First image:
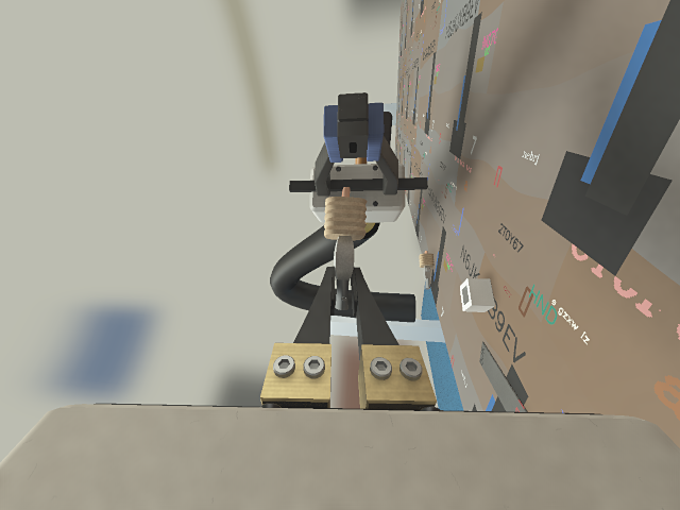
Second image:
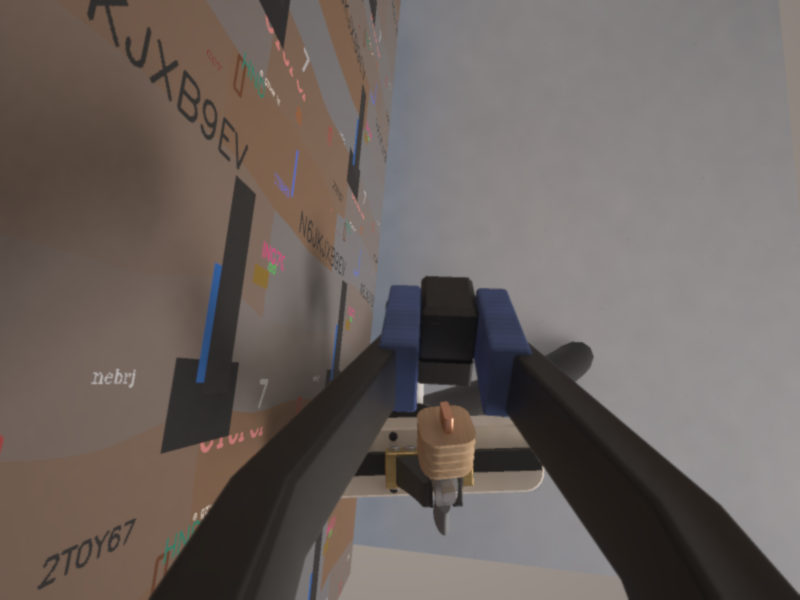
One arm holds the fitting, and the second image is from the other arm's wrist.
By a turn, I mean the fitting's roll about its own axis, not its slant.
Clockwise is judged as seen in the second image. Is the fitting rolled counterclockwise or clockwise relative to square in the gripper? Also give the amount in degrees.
4° counterclockwise
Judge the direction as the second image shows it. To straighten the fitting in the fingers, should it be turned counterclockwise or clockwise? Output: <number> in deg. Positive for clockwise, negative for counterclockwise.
4
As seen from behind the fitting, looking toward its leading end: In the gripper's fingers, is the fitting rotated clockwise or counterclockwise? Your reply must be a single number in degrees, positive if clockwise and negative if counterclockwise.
4
